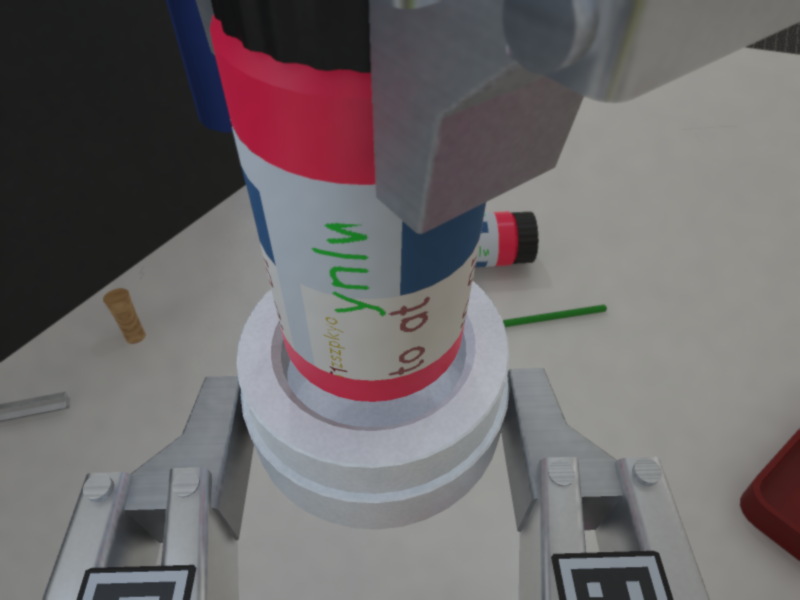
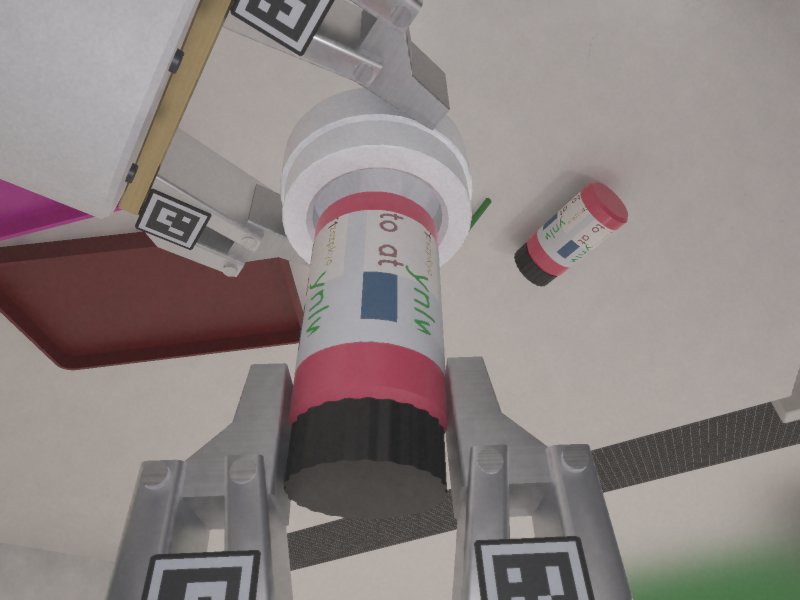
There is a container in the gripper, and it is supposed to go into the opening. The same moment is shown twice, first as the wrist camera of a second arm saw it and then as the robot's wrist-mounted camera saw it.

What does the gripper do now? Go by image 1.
Swing the container's back end 2.4 deg to the far side, pivoting on its leading end. Then slide it straight in.
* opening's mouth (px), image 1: (373, 339)
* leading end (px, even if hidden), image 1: (373, 329)
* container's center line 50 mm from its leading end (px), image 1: (366, 76)
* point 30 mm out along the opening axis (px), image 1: (365, 218)
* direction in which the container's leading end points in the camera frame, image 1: [-0.02, 0.64, 0.77]
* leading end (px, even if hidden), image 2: (376, 233)
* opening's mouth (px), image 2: (377, 224)
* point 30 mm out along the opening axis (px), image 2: (380, 311)
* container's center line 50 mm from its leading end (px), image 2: (369, 396)
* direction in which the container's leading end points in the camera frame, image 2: [0.00, -0.78, 0.63]
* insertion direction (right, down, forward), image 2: [-0.04, -0.78, 0.63]
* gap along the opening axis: 3 mm
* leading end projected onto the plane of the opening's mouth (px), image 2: (376, 224)
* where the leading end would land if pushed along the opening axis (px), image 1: (374, 340)
